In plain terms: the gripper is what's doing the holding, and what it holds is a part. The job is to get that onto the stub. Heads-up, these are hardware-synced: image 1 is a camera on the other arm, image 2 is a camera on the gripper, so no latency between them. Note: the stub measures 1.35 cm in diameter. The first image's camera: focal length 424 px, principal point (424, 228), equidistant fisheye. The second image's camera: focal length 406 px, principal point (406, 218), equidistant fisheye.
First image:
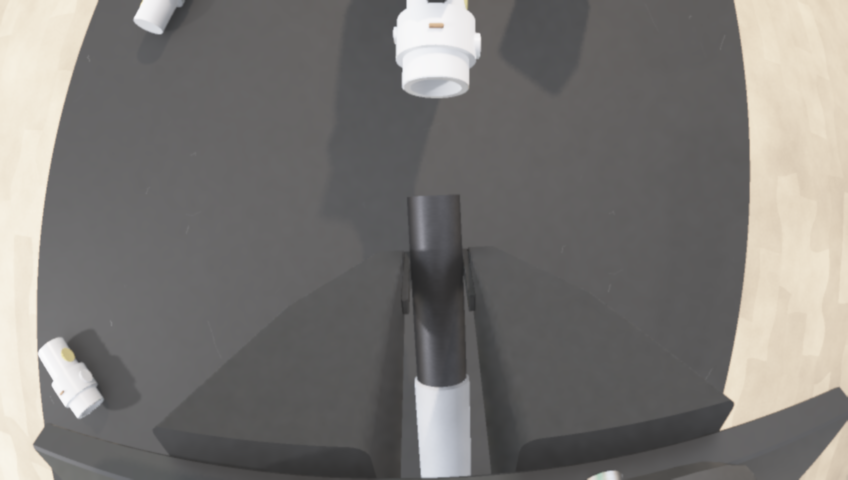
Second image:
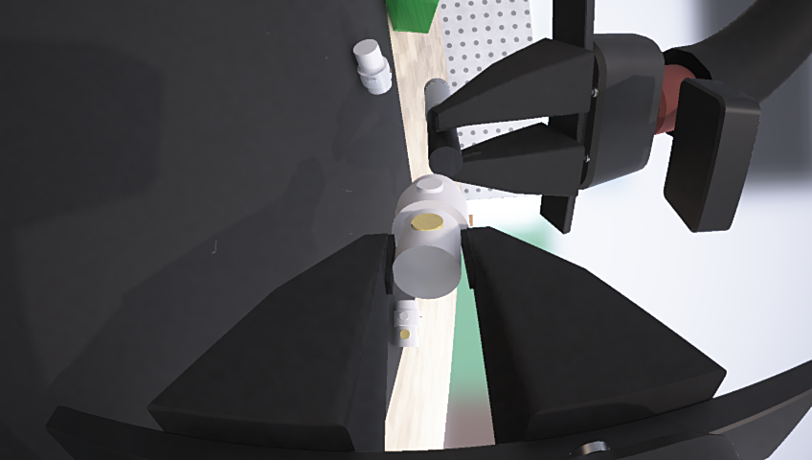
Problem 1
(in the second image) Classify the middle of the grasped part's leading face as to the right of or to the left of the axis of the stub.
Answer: Left

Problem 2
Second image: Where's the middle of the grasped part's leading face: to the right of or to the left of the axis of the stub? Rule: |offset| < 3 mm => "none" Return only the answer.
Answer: Left
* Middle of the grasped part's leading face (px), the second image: (433, 199)
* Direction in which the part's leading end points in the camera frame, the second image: [0.10, -0.52, 0.85]
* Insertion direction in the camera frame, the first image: [0.05, 1.00, 0.06]
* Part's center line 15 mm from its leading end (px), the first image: (436, 38)
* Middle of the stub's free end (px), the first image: (433, 195)

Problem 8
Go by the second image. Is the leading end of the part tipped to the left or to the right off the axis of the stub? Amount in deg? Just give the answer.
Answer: 4 degrees right

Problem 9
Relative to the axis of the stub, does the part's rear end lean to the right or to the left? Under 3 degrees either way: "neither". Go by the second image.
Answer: Left
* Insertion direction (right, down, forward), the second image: [0.03, -0.57, 0.82]
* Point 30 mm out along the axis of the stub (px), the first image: (427, 80)

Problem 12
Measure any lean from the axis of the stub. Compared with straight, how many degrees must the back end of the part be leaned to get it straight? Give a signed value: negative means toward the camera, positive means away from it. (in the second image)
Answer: +4°
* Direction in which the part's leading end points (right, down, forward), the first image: [-0.02, 1.00, -0.01]
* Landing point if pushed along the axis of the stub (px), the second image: (431, 158)
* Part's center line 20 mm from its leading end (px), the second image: (430, 233)
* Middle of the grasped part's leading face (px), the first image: (435, 88)
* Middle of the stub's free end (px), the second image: (445, 162)
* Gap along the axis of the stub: 29.3 mm
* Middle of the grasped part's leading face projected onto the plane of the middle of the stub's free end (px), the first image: (441, 195)
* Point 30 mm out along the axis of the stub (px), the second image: (450, 205)

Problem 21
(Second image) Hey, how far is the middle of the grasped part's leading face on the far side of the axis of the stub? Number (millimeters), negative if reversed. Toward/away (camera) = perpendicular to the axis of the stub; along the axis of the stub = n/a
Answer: -2.3

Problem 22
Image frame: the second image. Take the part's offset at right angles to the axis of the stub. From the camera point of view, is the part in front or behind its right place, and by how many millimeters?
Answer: In front, 2.3 mm
